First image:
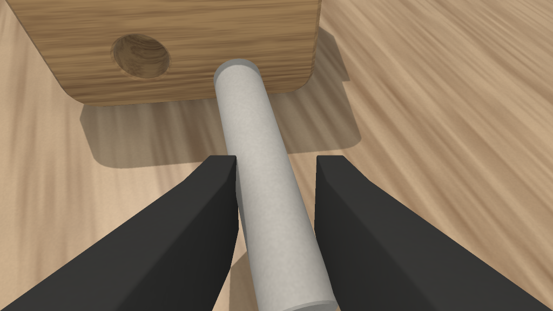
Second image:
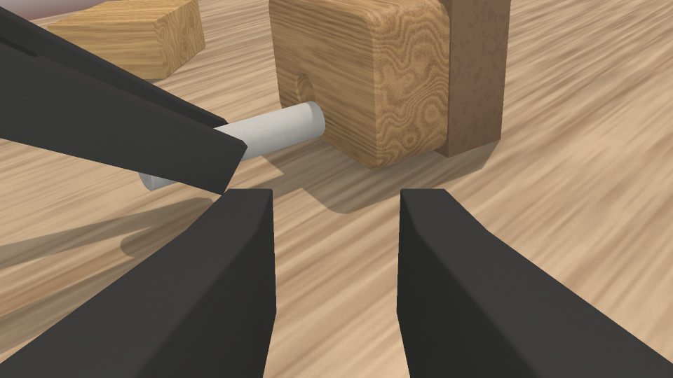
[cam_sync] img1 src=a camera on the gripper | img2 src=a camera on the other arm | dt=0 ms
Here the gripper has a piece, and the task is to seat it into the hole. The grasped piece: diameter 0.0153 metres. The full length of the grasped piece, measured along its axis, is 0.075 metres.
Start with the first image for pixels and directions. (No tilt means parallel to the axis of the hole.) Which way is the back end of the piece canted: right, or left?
It's canted right.
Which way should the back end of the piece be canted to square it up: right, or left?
It should be canted left.
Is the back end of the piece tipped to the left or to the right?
right
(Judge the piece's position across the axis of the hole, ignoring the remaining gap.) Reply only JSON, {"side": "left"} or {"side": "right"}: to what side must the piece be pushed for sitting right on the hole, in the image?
{"side": "left"}
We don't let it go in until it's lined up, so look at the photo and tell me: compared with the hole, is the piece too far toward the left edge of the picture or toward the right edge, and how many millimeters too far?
Toward the right edge, 30.8 mm
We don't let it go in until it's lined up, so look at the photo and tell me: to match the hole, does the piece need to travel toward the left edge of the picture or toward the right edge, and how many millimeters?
Toward the left edge, 30.8 mm
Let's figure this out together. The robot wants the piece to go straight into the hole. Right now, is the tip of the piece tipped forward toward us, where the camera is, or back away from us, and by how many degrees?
Back away from us, 4 degrees.
